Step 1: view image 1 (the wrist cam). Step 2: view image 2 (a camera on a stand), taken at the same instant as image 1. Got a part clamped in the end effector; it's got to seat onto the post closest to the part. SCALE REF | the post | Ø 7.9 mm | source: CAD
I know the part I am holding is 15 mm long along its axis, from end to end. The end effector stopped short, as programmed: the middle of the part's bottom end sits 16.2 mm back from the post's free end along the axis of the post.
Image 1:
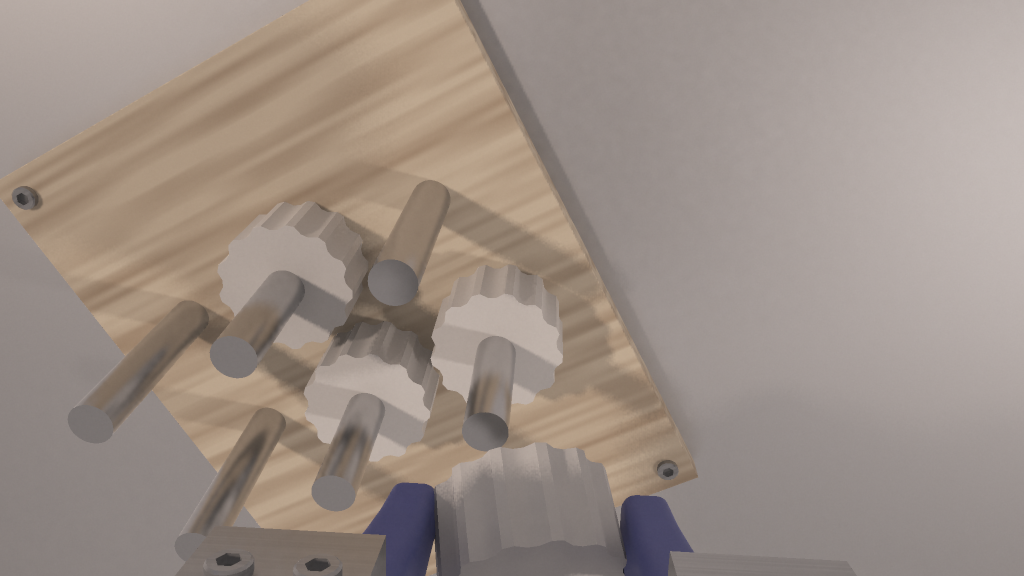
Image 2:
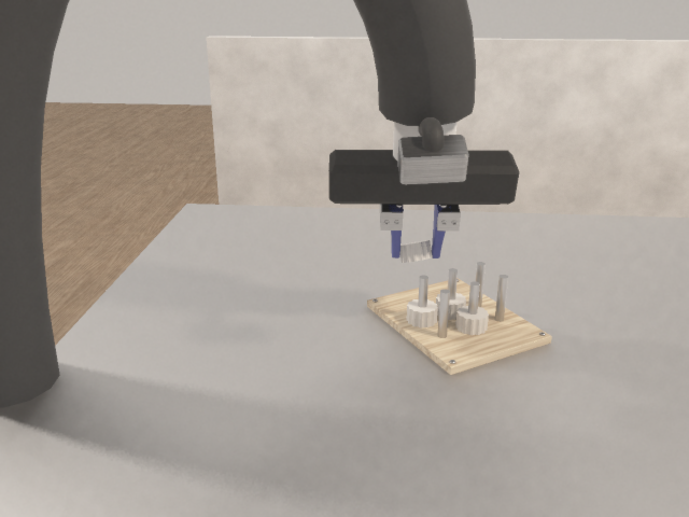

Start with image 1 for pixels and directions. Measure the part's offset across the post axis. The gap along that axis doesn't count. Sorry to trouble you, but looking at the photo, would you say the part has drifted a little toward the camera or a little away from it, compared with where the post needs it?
toward
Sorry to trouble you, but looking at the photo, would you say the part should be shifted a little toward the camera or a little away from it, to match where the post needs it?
away
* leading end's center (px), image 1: x=520, y=493
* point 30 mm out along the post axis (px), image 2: x=425, y=244
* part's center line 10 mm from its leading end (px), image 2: x=415, y=248
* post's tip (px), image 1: x=485, y=432
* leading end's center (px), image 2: x=417, y=259
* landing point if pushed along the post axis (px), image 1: x=524, y=431
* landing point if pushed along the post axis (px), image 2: x=416, y=277
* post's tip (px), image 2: x=423, y=277
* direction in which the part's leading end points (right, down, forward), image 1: [-0.13, -0.70, 0.70]
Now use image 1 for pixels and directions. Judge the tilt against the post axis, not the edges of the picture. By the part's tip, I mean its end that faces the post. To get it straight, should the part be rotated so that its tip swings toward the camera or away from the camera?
Away from the camera
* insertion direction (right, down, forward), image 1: [0.05, -0.41, 0.91]
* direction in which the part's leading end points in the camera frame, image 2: [0.18, 0.98, 0.05]
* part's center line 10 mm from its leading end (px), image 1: x=530, y=556
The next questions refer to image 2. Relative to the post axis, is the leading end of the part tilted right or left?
right
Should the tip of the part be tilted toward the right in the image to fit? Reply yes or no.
no
